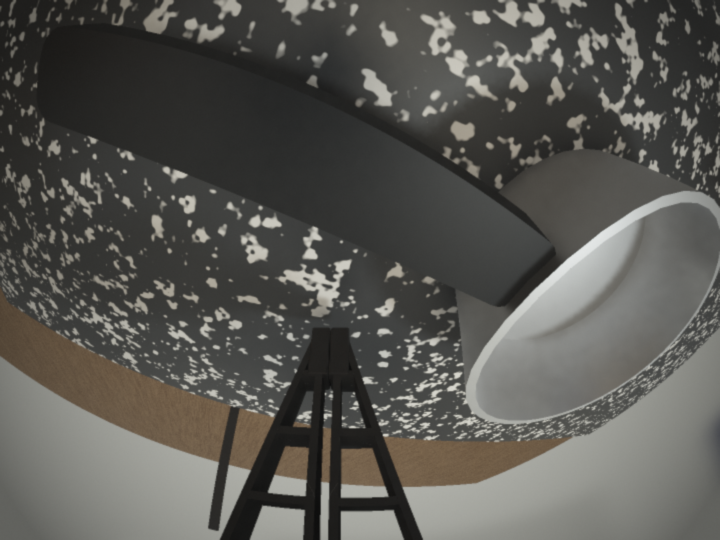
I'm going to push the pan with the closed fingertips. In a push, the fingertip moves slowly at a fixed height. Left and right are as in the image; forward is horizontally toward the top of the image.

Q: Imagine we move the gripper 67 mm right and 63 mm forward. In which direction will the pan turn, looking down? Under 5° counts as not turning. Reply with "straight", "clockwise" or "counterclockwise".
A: clockwise

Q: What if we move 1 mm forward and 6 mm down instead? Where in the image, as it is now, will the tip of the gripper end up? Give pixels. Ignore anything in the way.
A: [332, 325]

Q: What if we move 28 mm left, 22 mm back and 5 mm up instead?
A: [277, 372]
